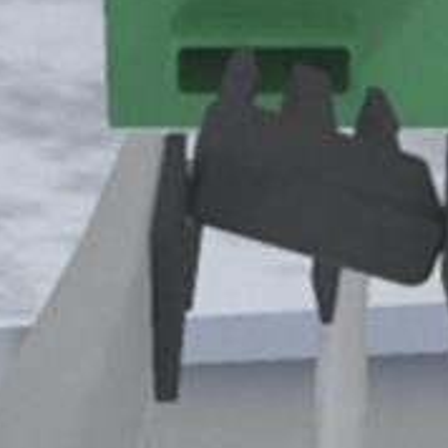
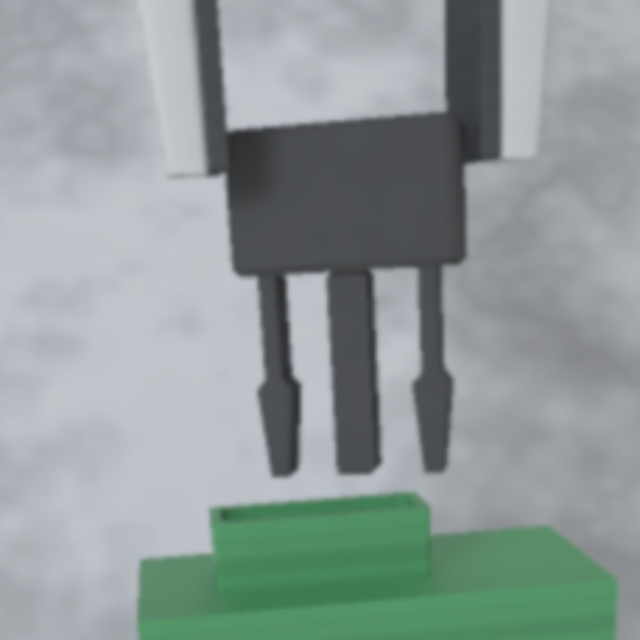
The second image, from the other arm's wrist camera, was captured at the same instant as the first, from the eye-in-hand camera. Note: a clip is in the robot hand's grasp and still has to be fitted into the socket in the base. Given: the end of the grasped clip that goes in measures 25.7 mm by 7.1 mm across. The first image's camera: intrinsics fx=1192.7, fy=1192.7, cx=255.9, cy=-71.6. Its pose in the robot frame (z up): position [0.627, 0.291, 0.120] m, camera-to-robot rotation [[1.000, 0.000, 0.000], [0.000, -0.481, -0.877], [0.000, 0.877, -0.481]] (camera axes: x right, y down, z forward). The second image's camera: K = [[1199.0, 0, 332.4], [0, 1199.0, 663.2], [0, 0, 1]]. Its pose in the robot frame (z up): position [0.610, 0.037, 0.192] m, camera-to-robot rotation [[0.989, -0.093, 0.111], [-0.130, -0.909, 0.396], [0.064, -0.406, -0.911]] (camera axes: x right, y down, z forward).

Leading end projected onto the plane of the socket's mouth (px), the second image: (361, 505)
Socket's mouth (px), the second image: (317, 507)
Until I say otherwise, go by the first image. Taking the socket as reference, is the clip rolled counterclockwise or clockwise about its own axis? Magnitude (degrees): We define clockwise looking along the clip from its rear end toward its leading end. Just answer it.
Clockwise, 18°
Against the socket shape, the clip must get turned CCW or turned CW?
CCW
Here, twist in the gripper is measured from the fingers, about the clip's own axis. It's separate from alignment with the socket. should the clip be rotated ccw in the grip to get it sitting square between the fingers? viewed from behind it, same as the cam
yes
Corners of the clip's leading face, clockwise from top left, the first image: (237, 43), (385, 90), (369, 132), (222, 87)
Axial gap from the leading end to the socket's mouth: 4.7 mm
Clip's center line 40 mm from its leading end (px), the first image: (316, 209)
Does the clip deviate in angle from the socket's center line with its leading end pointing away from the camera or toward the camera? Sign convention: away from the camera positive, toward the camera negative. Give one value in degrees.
3
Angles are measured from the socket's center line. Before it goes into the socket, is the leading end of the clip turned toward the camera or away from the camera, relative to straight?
away
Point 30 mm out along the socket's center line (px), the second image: (305, 276)
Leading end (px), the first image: (303, 88)
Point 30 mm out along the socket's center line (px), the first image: (265, 161)
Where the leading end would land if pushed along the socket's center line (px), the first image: (302, 76)
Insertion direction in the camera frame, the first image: [0.00, -0.27, 0.96]
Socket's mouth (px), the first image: (263, 70)
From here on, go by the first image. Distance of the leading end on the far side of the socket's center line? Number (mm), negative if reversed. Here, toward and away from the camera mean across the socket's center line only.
1.2
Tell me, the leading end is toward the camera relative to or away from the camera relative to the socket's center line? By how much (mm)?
Away, 1.2 mm
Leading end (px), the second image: (360, 471)
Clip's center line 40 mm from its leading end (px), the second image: (344, 150)
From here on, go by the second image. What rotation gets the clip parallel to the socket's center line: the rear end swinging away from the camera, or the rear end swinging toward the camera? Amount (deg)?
Toward, 3°
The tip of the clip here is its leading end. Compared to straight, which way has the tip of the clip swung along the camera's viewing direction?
Toward the camera
